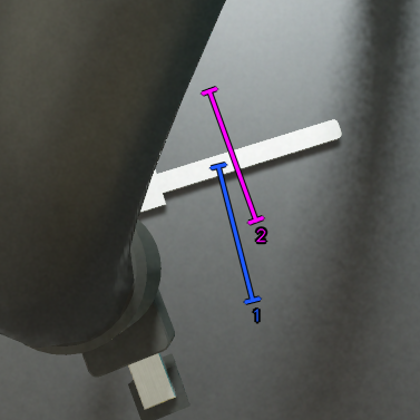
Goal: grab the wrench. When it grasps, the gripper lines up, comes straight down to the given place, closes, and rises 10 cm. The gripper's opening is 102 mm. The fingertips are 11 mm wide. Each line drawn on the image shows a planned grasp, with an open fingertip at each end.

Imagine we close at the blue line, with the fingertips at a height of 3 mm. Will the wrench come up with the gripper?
No.
